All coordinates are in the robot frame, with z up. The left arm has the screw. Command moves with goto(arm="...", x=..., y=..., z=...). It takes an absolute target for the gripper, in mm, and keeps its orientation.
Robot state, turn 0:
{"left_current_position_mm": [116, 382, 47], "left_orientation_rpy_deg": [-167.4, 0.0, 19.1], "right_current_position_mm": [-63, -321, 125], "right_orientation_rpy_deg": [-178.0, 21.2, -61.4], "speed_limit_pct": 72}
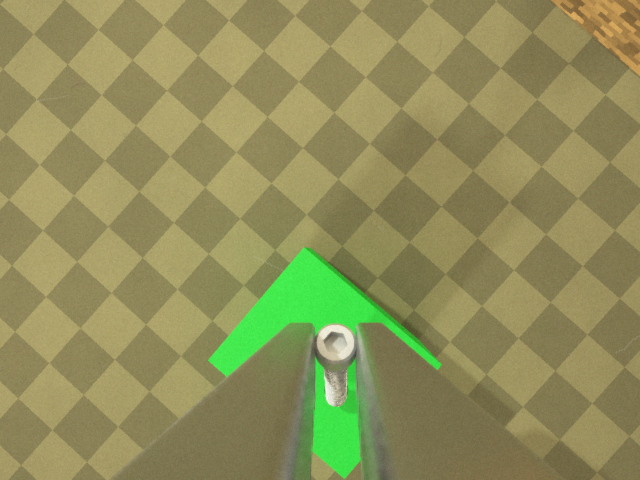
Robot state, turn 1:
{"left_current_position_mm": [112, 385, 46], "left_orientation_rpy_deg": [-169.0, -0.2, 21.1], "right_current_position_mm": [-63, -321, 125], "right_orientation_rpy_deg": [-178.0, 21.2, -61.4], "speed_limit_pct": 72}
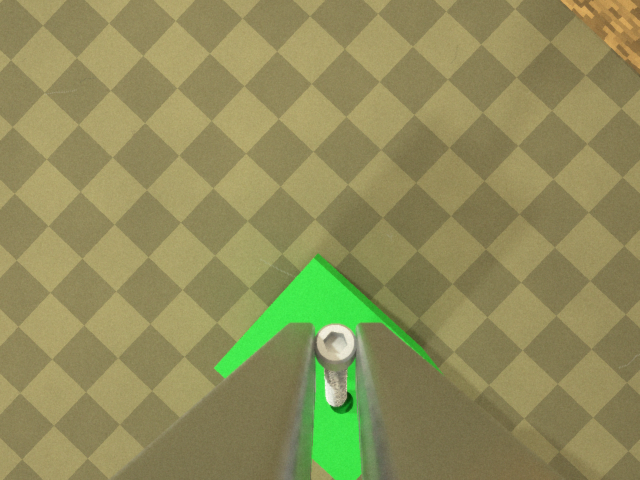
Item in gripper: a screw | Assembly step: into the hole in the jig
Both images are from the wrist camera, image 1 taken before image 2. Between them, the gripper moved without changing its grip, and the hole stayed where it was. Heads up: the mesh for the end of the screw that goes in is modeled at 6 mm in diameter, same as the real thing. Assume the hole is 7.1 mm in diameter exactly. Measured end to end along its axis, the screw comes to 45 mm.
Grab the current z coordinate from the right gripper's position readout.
125
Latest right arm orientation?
[-178.0, 21.2, -61.4]
